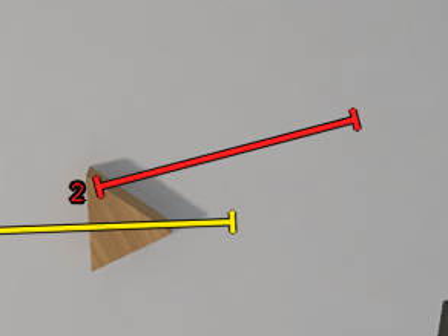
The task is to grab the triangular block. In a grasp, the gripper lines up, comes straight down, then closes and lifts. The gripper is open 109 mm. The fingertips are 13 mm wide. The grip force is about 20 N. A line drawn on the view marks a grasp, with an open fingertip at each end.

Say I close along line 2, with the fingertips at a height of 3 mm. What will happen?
A finger hits the triangular block on the way in.
